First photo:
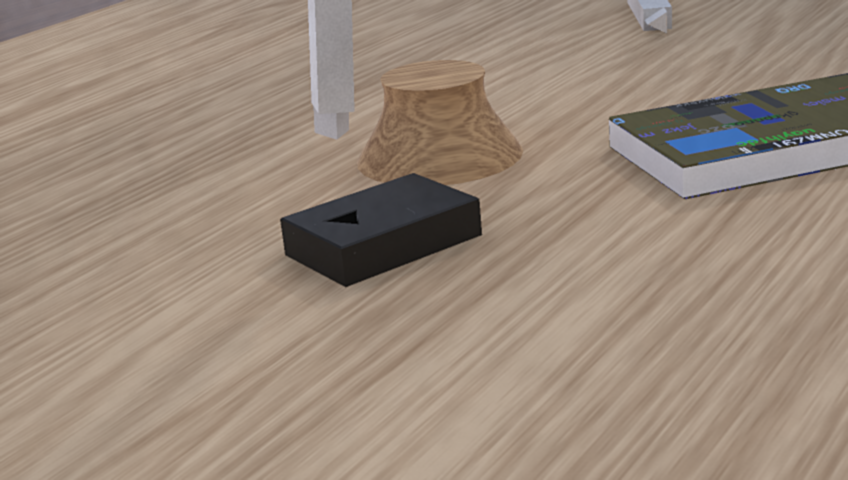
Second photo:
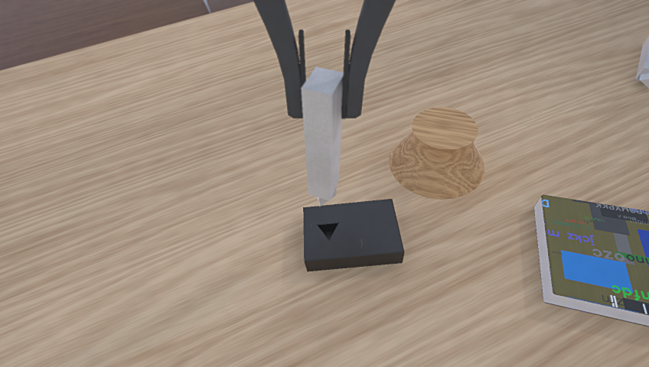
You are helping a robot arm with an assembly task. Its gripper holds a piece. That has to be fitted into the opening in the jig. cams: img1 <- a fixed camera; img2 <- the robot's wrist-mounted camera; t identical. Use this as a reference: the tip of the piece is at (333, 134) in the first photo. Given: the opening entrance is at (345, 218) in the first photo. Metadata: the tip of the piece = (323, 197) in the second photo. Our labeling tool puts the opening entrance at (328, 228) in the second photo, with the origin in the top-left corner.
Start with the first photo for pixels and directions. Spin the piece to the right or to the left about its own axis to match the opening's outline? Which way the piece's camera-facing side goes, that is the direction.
Right

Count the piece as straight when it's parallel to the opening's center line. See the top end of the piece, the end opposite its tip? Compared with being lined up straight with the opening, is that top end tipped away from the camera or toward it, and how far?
Away from the camera, 2.0 degrees.

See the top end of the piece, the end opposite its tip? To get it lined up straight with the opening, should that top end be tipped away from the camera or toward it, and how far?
Toward the camera, 2.0 degrees.

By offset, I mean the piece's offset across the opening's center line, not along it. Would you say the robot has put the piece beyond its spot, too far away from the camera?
Yes

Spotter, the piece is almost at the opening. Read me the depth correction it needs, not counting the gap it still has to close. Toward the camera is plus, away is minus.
+1.6 mm

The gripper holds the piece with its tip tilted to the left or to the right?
The tip is tilted to the left.

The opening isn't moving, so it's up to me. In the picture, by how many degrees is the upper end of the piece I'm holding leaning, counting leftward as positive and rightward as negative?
-4.9°
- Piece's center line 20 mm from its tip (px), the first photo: (331, 74)
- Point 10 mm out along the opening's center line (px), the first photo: (342, 190)
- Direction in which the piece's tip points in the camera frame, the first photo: [0.01, 0.94, 0.35]
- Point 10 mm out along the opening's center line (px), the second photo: (326, 219)
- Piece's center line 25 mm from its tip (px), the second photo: (323, 166)
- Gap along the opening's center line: 0.0290 m
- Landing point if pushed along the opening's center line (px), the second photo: (328, 226)
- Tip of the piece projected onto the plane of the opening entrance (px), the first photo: (343, 216)
